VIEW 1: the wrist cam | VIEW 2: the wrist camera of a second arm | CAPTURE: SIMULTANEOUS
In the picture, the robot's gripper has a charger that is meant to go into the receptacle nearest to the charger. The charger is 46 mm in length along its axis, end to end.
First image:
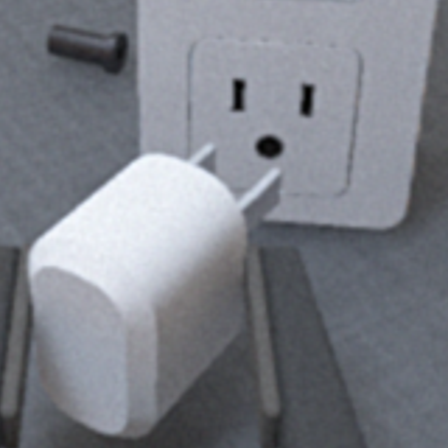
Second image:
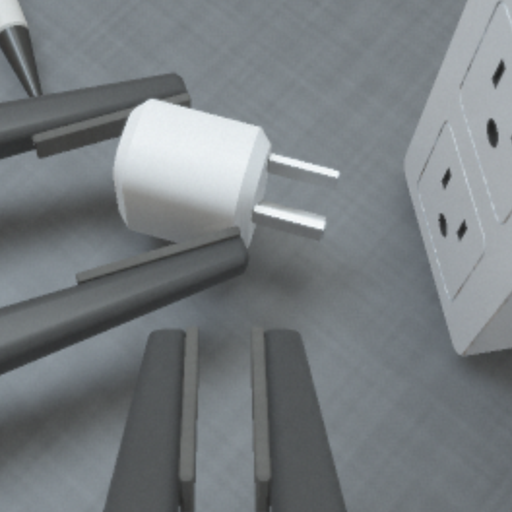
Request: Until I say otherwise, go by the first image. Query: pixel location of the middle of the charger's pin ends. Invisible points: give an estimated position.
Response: [243, 195]
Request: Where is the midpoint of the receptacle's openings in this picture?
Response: [271, 121]
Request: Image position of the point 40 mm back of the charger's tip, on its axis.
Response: [104, 328]
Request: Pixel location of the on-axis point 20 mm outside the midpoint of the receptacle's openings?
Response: [265, 181]
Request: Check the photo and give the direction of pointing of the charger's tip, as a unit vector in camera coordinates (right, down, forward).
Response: [0.57, -0.47, 0.67]
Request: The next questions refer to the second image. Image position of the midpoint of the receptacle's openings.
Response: [448, 214]
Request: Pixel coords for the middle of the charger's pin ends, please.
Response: [328, 216]
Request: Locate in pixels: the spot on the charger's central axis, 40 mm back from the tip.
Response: [154, 169]
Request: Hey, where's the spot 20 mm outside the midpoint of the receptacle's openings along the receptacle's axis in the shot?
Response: [361, 228]
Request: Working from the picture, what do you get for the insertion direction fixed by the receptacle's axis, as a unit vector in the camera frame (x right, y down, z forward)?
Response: [0.98, -0.16, 0.10]
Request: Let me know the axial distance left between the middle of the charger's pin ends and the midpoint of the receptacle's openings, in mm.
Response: 27 mm
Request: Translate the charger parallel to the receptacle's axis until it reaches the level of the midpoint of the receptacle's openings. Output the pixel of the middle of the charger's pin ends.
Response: [446, 197]
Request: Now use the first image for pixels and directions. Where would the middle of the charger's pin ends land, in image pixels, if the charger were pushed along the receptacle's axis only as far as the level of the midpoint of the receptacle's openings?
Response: [253, 112]
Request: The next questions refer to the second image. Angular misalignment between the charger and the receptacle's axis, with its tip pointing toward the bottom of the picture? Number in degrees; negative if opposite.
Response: 24
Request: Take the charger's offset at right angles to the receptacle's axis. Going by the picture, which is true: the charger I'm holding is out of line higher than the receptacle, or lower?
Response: higher
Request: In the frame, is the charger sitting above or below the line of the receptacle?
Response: Above
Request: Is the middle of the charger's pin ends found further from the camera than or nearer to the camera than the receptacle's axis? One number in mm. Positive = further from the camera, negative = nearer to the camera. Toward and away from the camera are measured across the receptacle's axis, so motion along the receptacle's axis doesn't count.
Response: 0
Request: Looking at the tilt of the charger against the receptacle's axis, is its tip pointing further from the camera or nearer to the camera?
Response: Nearer
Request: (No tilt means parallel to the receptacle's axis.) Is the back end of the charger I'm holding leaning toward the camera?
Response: No.
